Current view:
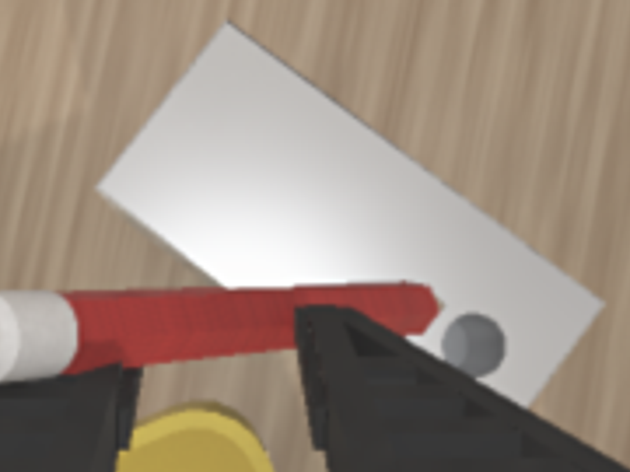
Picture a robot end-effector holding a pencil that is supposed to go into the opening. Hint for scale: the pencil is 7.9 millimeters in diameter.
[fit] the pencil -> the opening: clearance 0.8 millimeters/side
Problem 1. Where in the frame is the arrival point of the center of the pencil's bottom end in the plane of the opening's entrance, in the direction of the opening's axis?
[437, 306]
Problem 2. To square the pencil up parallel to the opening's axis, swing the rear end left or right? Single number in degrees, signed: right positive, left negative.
32
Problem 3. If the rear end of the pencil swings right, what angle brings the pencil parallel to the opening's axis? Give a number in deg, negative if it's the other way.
32
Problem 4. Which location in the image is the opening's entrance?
[473, 345]
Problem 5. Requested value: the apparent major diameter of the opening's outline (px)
66 px
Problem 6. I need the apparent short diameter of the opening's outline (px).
64 px
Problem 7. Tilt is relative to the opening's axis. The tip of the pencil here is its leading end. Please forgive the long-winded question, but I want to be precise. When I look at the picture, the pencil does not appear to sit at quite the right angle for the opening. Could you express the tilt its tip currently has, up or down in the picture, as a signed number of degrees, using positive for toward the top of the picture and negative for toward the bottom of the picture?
+3°
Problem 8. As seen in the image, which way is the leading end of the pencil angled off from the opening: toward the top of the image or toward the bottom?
top
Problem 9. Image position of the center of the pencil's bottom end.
[443, 305]
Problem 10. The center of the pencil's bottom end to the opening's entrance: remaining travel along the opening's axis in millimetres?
Unclear from nearly end-on: about 0 to 10 mm. A look from the side would settle it.
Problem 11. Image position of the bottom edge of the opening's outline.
[474, 378]
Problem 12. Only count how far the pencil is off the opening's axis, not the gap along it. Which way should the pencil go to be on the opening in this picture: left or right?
right
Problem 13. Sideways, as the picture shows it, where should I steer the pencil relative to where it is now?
Further right
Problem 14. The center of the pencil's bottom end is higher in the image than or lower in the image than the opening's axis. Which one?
higher
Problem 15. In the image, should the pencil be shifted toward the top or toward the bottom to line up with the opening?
Toward the bottom
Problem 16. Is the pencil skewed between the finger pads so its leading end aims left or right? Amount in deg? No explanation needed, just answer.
right, 32°
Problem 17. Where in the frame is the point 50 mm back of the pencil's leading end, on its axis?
[269, 317]
